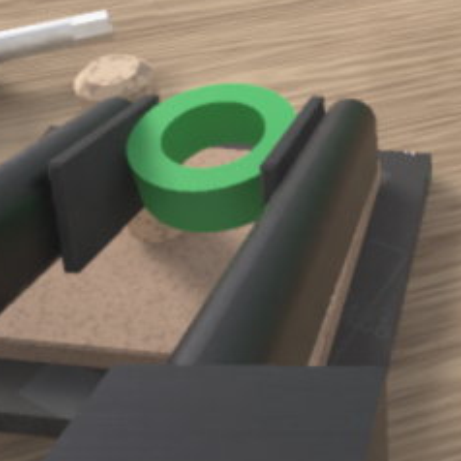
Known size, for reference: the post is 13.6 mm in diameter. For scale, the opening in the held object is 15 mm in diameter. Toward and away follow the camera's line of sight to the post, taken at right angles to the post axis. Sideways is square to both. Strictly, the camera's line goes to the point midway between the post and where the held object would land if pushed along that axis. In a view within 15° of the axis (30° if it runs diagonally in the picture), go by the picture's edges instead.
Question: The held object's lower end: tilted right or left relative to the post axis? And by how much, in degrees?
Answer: 0 degrees
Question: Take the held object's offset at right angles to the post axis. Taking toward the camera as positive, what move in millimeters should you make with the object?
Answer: -38.2 mm
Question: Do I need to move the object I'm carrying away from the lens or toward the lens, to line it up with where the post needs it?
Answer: I need to move it away from the lens.
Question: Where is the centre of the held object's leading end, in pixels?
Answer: (224, 175)
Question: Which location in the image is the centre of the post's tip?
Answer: (110, 69)
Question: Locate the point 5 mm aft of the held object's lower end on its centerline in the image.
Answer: (218, 150)
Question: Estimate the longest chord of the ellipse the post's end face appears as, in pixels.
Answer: 57 px
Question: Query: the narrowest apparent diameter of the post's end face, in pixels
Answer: 29 px
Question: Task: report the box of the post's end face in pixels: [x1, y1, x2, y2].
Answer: [82, 53, 138, 85]
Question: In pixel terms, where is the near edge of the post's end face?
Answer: (114, 83)
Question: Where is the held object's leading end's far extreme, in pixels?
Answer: (207, 129)
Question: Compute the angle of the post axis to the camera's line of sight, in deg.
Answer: 57 degrees
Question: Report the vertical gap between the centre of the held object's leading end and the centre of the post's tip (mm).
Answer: 1.0 mm
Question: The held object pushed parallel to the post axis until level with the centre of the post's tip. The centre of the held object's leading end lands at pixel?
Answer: (226, 180)
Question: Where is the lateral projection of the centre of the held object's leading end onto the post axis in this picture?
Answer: (109, 64)
